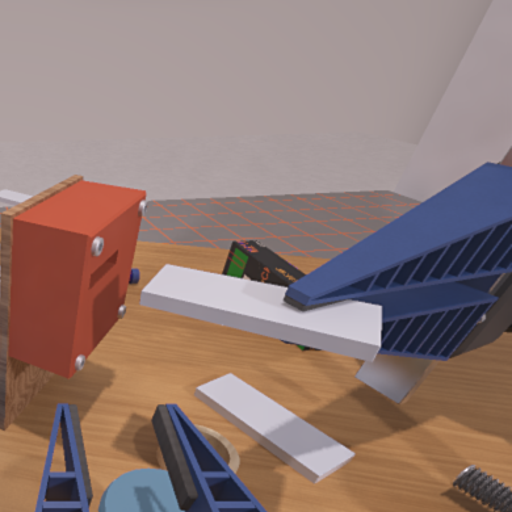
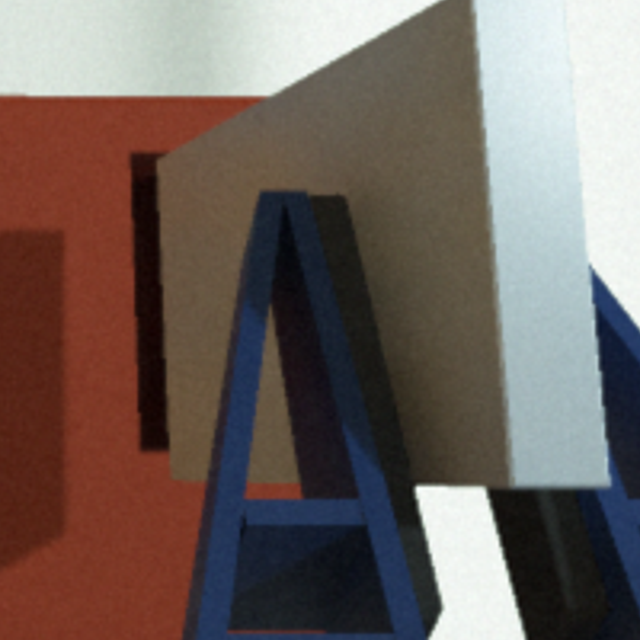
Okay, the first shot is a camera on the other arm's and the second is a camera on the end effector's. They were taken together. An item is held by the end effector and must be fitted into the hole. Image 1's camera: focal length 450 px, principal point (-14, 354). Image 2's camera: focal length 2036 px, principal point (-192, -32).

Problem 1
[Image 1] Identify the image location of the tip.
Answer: (153, 283)
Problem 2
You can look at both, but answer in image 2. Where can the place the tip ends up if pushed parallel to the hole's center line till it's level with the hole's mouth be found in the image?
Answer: (150, 324)
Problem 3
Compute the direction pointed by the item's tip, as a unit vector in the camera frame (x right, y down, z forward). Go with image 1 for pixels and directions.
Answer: [-0.81, -0.30, 0.50]
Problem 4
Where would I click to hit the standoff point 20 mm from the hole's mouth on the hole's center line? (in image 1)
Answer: (157, 282)
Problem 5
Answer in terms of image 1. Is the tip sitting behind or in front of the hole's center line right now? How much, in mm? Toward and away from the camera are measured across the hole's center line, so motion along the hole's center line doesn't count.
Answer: 2.8 mm behind
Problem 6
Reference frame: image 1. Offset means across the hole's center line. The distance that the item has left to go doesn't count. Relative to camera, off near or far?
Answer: Far
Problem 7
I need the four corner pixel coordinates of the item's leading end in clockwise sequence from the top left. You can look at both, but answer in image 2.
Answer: (156, 160), (217, 161), (233, 480), (170, 480)
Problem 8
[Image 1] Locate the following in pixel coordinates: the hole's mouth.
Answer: (104, 269)
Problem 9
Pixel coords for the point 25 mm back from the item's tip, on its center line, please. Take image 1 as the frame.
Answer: (226, 299)
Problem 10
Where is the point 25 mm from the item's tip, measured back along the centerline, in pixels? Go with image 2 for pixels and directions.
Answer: (289, 292)
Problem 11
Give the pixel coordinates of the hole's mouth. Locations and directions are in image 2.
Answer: (169, 300)
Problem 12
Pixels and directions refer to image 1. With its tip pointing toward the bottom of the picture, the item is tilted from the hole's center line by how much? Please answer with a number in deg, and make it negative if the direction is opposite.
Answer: 2
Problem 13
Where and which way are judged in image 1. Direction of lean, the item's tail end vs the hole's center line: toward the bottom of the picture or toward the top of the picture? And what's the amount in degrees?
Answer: 2 deg up
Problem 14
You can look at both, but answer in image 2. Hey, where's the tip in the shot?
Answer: (194, 317)
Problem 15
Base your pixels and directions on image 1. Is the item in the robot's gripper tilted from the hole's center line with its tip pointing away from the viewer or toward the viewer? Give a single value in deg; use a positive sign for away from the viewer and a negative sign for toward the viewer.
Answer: 3
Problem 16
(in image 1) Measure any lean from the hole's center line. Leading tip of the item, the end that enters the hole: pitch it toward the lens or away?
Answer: Toward the lens
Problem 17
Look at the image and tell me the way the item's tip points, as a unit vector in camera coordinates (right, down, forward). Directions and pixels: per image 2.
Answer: [-0.09, 0.24, 0.97]
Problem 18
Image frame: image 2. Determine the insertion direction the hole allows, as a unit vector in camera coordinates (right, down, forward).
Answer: [-0.04, 0.20, 0.98]
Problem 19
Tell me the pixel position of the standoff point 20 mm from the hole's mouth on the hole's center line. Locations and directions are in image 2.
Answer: (220, 289)
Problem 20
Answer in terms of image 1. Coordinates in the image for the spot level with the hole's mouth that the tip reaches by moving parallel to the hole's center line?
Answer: (105, 271)
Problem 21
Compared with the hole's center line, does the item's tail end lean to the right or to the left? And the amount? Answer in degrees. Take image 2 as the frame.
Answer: 3 deg right
